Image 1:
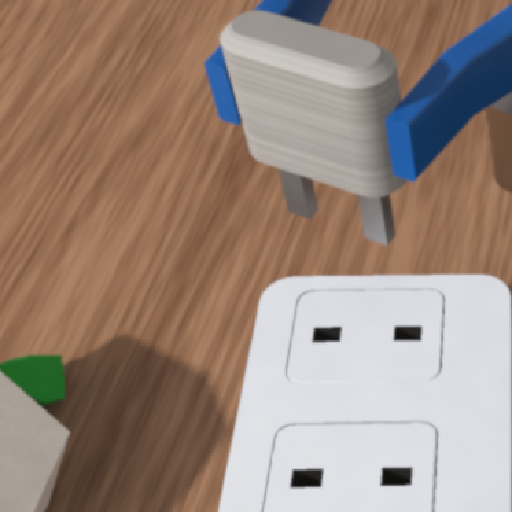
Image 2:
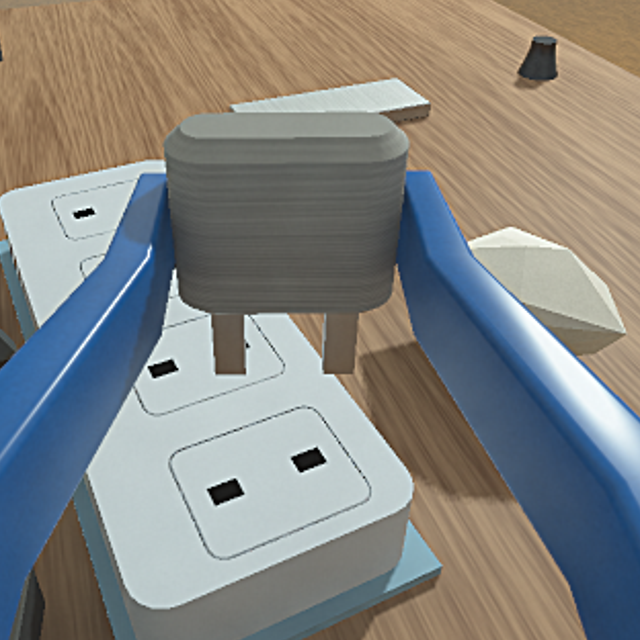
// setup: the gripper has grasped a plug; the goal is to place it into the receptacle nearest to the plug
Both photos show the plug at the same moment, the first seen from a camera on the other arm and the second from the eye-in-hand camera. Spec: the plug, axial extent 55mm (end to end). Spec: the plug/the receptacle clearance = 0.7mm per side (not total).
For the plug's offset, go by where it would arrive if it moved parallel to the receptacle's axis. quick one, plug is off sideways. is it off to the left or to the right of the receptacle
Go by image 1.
to the left
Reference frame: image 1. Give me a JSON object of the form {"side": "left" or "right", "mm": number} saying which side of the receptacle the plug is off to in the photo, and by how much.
{"side": "left", "mm": 1.1}
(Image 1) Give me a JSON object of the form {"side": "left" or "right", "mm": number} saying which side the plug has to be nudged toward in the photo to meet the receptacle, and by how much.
{"side": "right", "mm": 1.1}
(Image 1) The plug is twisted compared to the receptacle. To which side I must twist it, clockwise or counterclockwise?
Counterclockwise
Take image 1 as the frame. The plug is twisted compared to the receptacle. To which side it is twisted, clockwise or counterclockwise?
Clockwise
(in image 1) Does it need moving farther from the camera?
No.
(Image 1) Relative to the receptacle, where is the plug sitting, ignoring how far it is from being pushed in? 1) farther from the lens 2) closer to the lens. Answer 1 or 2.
1
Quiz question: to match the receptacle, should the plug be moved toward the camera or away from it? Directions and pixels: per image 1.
Toward it
